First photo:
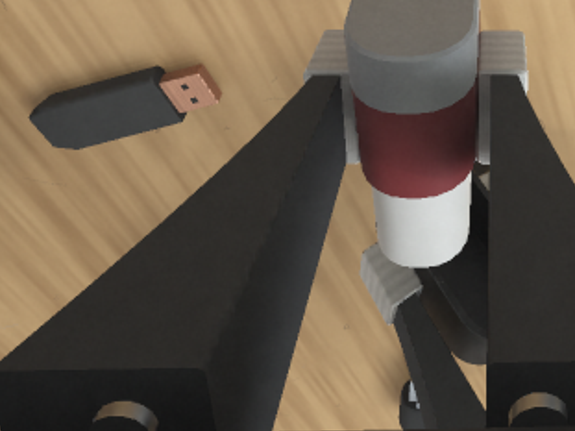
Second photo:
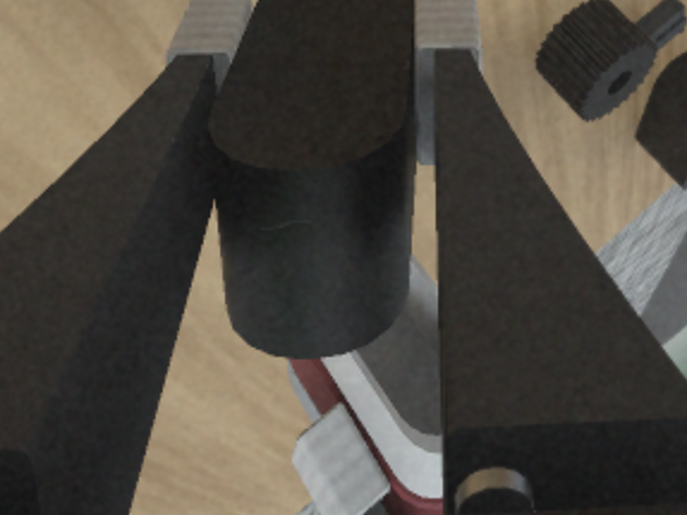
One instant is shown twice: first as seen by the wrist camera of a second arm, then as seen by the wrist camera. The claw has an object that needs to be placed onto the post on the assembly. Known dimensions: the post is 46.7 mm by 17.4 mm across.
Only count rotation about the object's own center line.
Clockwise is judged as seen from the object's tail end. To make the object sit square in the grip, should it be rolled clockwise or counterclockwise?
counterclockwise
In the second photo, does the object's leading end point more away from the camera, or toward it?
away
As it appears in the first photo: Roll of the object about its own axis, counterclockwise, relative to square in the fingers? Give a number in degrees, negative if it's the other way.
2
